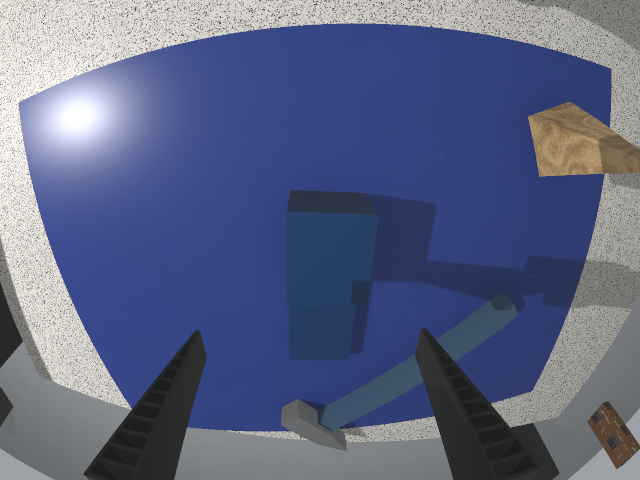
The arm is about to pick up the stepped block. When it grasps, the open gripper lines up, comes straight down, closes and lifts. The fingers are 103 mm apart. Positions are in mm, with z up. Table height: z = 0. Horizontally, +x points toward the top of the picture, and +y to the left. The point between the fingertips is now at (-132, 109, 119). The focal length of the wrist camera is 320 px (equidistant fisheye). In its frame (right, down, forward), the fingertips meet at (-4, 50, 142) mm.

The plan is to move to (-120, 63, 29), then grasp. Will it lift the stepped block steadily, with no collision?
No.

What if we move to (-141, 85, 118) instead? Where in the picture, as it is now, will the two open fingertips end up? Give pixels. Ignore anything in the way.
(254, 357) and (456, 348)

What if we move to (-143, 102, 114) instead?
(224, 353) and (424, 349)
